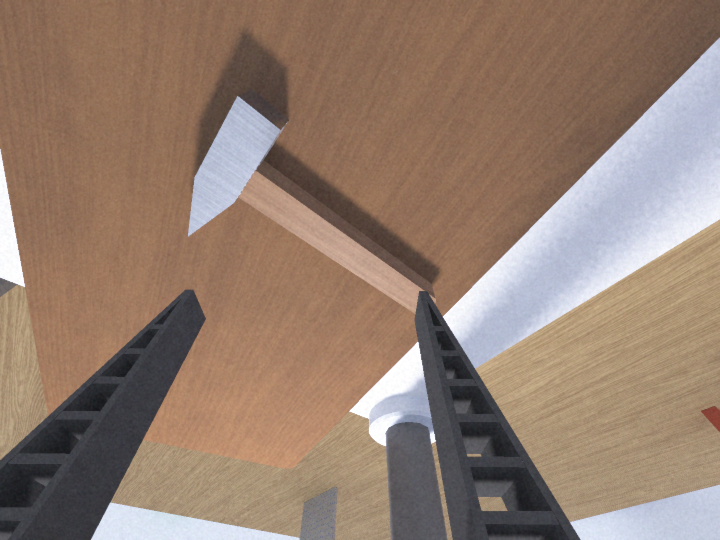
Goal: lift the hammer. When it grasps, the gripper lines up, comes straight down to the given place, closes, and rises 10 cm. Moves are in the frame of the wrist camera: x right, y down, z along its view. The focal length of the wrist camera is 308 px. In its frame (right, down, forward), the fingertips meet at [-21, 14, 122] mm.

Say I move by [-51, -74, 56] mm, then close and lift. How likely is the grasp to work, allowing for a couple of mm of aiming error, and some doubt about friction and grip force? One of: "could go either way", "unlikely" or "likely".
likely

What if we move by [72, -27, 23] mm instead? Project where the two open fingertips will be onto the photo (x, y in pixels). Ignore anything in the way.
[378, 241] and [560, 242]

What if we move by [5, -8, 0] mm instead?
[212, 284] and [428, 285]

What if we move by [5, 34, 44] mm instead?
[252, 358] and [411, 359]

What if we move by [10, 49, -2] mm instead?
[224, 431] and [443, 432]
